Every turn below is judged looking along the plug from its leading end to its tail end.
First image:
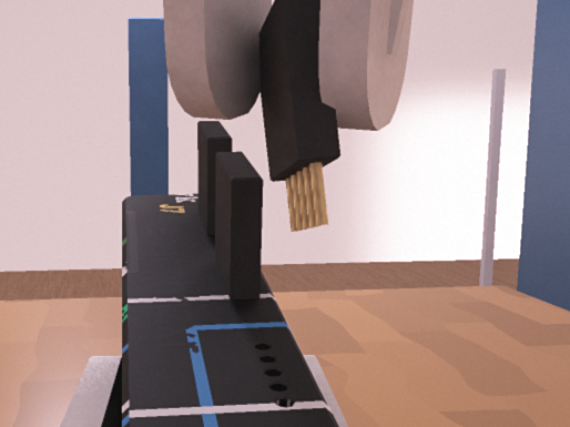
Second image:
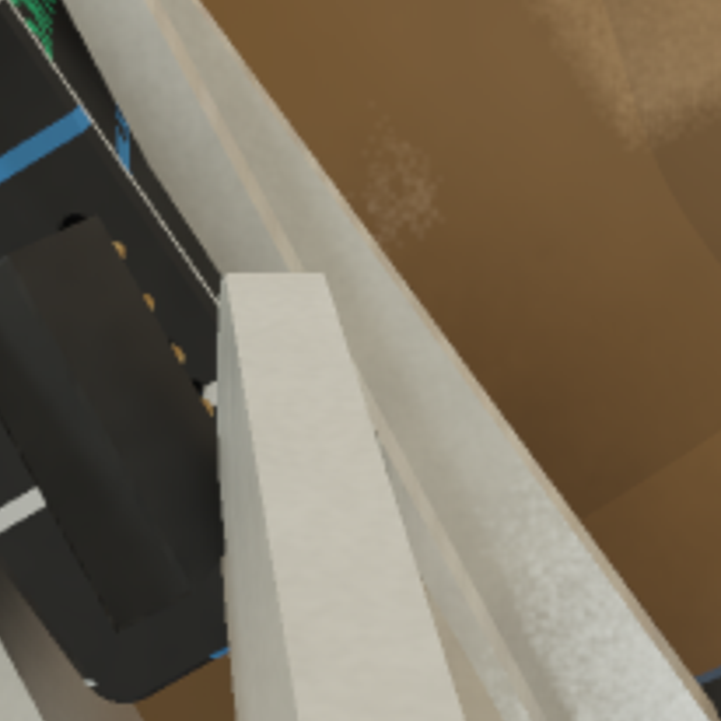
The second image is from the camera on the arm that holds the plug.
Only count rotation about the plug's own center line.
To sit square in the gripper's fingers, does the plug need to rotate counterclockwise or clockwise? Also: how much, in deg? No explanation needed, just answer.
Counterclockwise, 30 degrees

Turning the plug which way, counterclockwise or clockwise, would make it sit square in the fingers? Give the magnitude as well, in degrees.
Counterclockwise, 30 degrees

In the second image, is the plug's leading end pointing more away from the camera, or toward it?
Away
